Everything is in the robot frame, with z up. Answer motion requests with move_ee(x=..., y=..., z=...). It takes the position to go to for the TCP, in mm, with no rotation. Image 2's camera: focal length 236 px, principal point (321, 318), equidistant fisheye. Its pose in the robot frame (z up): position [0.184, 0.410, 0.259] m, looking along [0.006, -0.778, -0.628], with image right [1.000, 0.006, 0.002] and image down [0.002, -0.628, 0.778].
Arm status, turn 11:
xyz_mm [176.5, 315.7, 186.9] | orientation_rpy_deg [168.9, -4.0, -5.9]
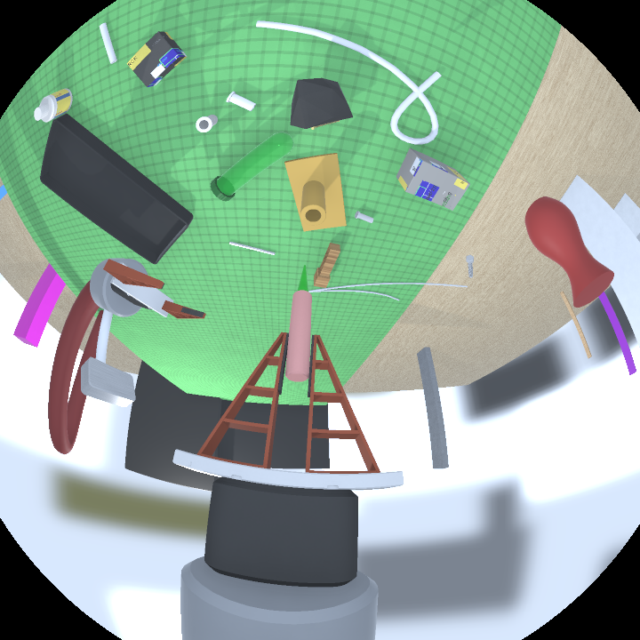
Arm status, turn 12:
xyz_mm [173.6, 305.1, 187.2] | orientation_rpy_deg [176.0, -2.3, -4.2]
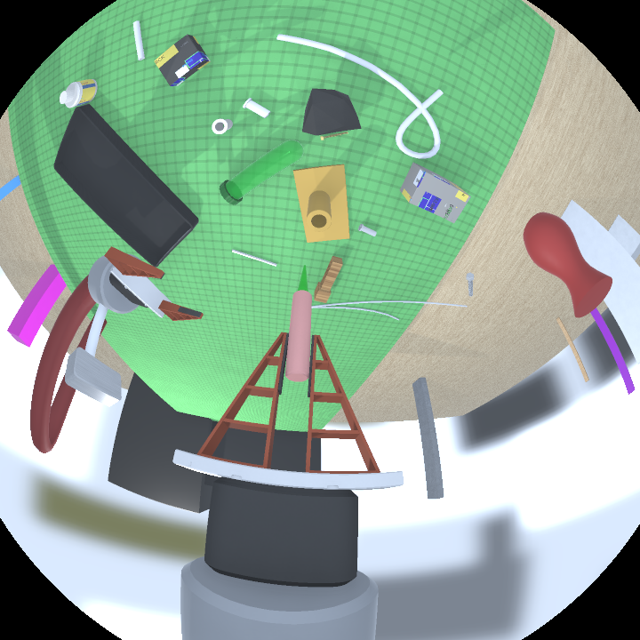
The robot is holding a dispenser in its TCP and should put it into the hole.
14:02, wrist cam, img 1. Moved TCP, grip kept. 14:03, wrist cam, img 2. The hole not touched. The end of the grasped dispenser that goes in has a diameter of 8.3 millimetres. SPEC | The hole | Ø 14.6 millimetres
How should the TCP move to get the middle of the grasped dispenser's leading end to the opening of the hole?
move_ee(x=183.0, y=304.3, z=117.6)
